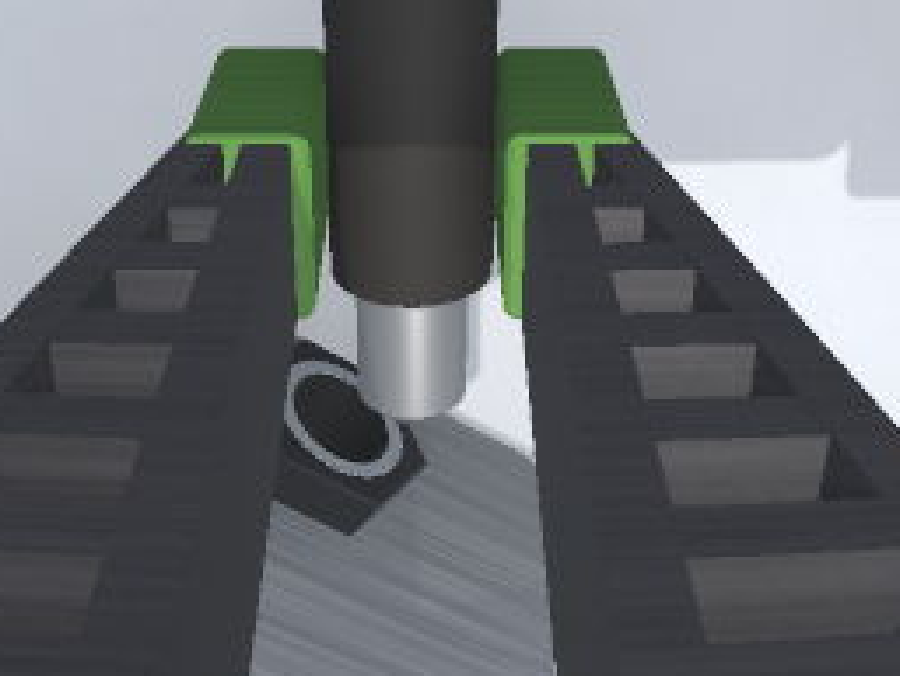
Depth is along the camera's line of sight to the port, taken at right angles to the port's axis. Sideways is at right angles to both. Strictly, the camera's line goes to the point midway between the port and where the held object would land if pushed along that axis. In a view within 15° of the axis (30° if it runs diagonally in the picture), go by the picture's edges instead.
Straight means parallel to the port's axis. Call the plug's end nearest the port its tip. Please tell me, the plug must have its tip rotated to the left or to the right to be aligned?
To the left.

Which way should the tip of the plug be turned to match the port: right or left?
Left

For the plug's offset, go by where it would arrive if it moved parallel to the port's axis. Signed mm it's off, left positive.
-3.8 mm
